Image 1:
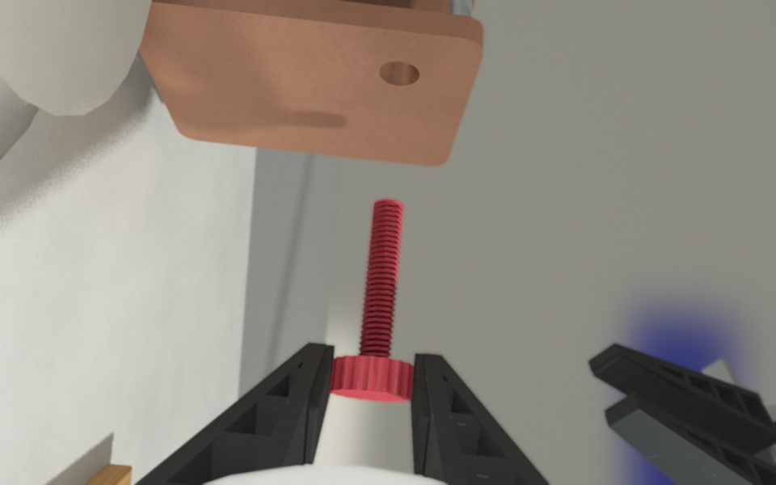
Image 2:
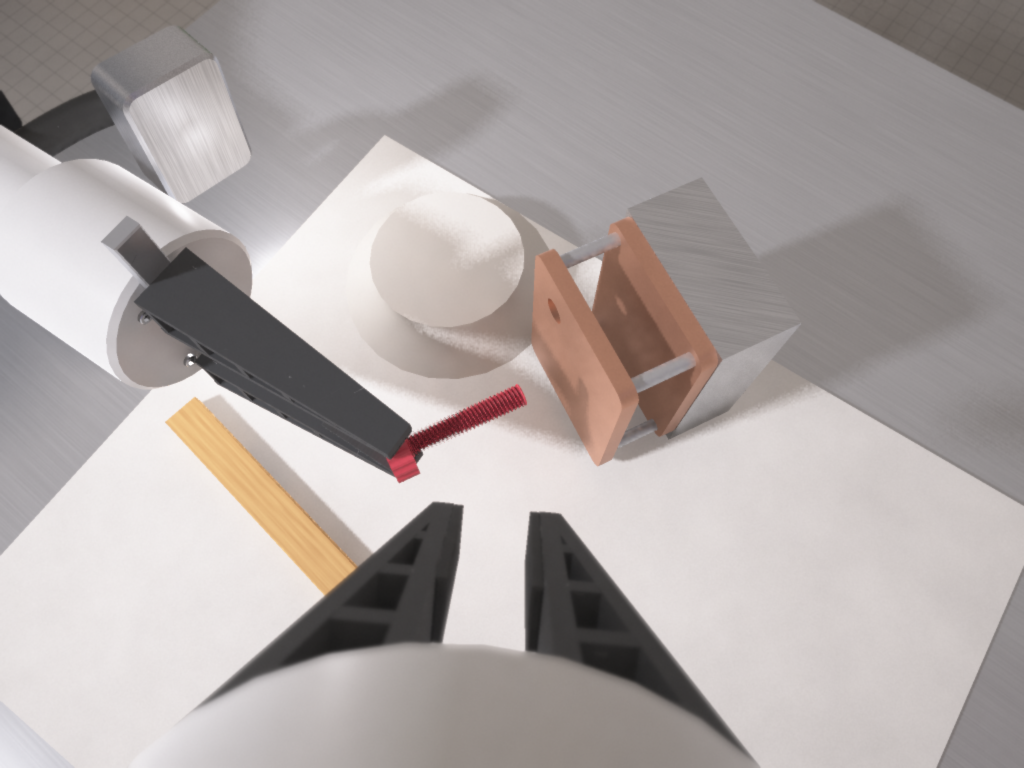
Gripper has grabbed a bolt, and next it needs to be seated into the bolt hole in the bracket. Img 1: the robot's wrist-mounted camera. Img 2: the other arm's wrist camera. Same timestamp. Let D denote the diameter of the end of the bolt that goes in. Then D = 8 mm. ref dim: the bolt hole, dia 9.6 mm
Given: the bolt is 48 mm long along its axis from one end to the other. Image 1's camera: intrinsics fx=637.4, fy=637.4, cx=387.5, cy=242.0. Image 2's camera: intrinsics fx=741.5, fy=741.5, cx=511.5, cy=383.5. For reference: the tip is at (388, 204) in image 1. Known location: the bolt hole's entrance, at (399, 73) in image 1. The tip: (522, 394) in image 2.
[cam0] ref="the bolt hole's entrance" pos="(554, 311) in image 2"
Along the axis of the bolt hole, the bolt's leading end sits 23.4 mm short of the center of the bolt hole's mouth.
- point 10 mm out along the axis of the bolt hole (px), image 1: (395, 110)
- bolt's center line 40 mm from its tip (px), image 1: (373, 361)
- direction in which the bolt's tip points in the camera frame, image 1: [0.09, -0.93, 0.35]
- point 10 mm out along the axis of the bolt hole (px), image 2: (527, 322)
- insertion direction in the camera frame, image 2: [0.90, -0.41, 0.15]
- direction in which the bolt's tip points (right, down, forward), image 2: [0.90, -0.41, 0.15]
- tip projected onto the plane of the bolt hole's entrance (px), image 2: (585, 365)
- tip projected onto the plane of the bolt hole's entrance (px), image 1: (396, 125)
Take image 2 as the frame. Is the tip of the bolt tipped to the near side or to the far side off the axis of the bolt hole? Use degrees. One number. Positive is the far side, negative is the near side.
0.0
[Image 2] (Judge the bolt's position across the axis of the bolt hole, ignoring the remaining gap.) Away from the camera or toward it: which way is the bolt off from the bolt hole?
toward
